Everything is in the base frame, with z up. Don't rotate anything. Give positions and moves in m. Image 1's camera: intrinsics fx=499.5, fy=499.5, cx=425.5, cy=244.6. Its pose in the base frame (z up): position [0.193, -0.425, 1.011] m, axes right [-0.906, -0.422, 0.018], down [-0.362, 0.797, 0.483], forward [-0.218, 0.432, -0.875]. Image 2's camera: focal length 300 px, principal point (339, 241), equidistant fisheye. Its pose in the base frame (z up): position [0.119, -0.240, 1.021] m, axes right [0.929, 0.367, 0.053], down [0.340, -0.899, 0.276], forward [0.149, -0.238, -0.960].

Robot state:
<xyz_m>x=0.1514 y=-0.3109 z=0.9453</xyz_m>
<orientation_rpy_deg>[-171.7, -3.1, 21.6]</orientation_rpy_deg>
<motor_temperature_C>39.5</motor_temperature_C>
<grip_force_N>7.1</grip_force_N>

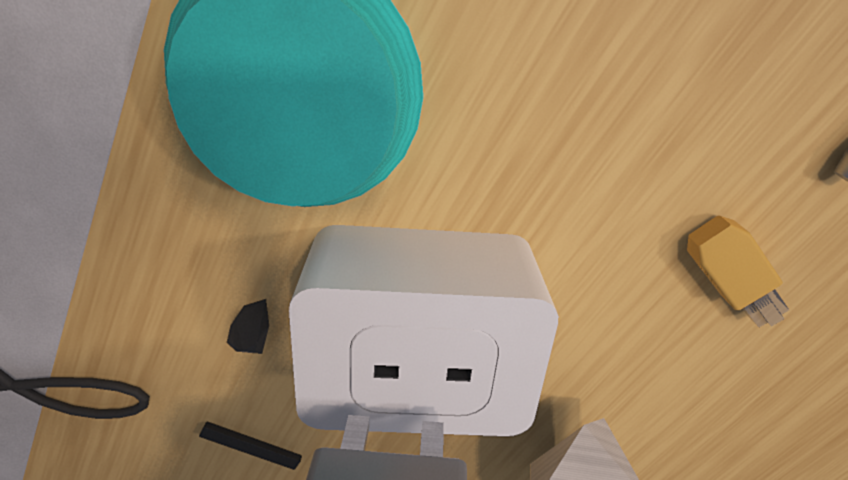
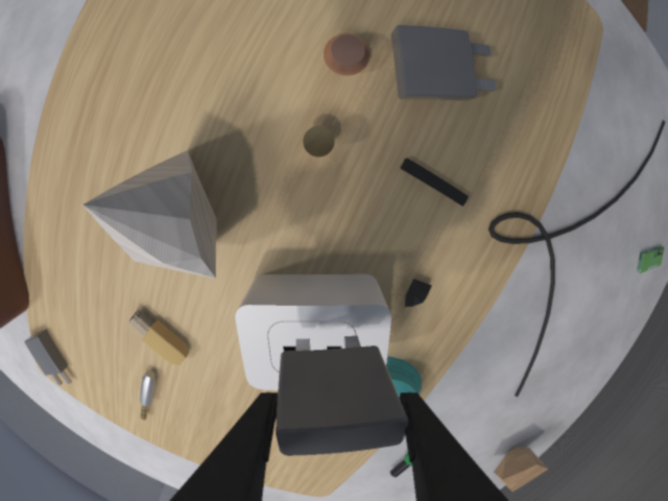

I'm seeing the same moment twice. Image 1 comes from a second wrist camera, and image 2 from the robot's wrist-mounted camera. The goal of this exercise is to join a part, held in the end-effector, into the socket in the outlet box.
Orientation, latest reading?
[-171.7, -3.1, 21.6]
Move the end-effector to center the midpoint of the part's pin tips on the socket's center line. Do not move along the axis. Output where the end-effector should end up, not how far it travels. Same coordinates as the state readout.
x=0.1488 y=-0.3247 z=0.9453
